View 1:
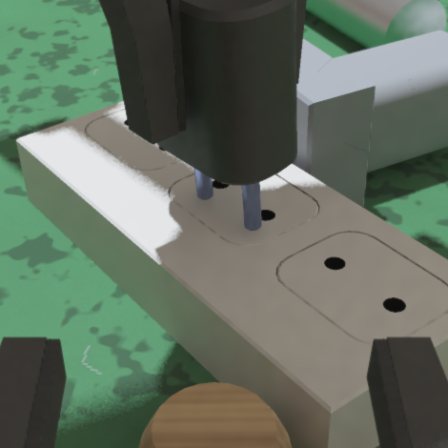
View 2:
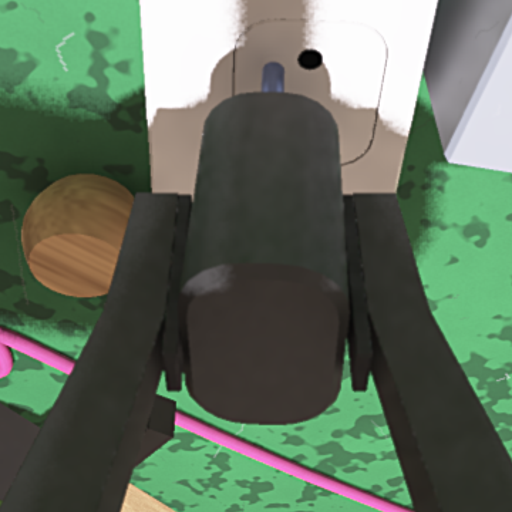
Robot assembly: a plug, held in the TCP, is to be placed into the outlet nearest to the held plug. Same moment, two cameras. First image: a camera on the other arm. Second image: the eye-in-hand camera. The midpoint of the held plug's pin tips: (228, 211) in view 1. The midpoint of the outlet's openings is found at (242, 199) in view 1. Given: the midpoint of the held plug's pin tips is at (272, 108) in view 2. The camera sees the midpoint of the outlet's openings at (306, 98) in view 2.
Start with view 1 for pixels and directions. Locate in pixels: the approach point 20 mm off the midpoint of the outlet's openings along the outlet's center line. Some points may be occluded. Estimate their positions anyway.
(241, 131)

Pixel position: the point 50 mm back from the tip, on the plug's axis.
(214, 23)

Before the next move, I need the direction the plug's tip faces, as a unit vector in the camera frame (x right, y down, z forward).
[0.08, 0.77, 0.64]

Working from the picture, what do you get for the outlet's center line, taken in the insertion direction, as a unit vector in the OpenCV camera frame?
[0.03, 0.78, 0.63]

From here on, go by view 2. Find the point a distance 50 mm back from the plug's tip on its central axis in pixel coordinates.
(264, 308)

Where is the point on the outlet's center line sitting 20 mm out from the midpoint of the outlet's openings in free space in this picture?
(311, 166)

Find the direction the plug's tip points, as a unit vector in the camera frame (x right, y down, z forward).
[0.04, -0.64, 0.77]

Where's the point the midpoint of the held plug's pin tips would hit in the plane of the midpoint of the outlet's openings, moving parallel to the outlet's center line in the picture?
(272, 107)

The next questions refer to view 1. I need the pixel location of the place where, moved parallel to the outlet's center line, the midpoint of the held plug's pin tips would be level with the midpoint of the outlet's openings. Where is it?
(228, 212)

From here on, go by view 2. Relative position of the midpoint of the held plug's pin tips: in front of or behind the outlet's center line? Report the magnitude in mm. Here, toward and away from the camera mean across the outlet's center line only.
Behind, 2 mm

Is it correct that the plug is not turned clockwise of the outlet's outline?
Yes

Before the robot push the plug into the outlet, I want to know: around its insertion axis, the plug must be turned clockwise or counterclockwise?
Clockwise

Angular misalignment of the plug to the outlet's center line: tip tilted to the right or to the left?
Right

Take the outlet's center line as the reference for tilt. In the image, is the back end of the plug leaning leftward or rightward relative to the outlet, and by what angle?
Leftward, 2.2°

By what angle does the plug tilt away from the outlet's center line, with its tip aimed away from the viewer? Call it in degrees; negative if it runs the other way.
1.2

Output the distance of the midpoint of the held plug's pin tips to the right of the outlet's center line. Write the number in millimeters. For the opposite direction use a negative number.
-7

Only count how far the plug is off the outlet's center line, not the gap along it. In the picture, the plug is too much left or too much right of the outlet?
Too much left

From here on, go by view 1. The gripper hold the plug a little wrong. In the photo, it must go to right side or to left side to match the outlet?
Right side

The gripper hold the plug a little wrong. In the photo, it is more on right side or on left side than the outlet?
Left side
